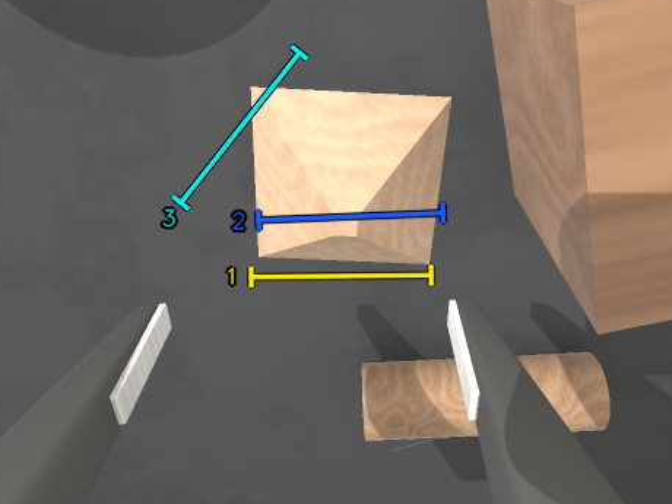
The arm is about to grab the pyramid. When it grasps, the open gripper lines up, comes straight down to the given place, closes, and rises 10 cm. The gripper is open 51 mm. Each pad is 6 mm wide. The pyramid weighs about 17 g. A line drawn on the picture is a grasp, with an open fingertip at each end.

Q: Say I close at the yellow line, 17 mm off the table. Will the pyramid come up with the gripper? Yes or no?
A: No
